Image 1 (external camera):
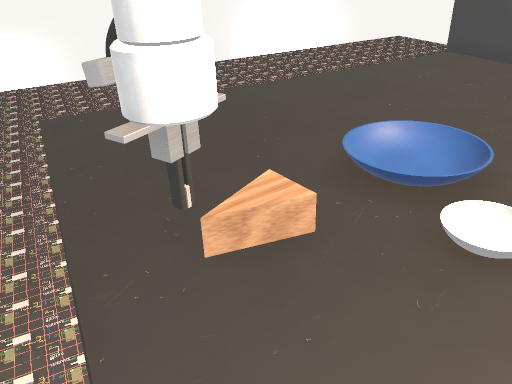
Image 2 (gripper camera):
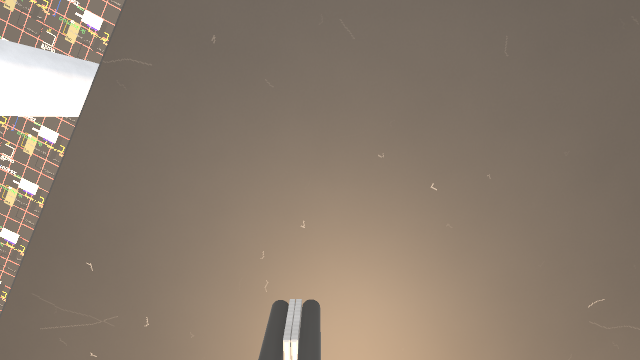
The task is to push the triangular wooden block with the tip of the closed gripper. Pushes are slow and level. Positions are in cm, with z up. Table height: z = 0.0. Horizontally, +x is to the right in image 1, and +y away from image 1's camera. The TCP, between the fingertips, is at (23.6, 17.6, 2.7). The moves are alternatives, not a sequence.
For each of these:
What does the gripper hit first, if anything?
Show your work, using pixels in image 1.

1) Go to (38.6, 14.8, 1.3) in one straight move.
Path of the gripper's tip: (183, 205) to (340, 228)
Height above the table: 2.7 cm to 1.3 cm
After 4.3 cm, a finger hits the triangular wooden block at (236, 210).
Answer: The triangular wooden block

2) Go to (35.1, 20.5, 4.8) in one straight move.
Path of the gripper's tip: (183, 205) to (298, 169)
Height above the table: 2.7 cm to 4.8 cm
After 6.1 cm, a finger hits the triangular wooden block at (252, 185).
Answer: The triangular wooden block

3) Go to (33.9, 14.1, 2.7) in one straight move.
Path of the gripper's tip: (183, 205) to (290, 221)
Height above the table: 2.7 cm to 2.7 cm
After 4.2 cm, a finger hits the triangular wooden block at (233, 210).
Answer: The triangular wooden block
